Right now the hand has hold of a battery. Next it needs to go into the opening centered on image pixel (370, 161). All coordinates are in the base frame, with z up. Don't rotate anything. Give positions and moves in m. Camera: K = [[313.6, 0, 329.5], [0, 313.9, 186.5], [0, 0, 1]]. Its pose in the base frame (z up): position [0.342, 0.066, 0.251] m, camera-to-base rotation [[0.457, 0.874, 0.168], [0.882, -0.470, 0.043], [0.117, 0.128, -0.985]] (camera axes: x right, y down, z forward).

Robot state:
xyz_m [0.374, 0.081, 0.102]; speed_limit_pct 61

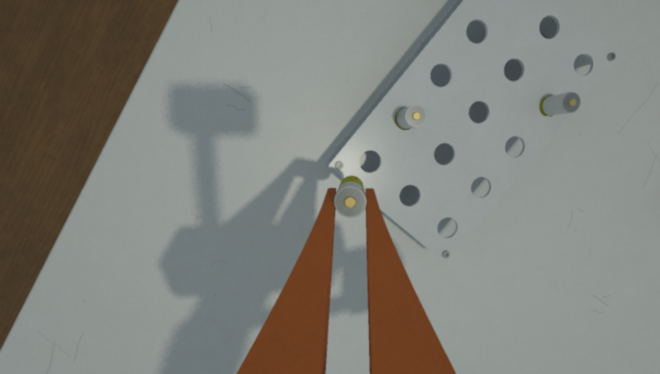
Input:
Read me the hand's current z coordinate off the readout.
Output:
0.102
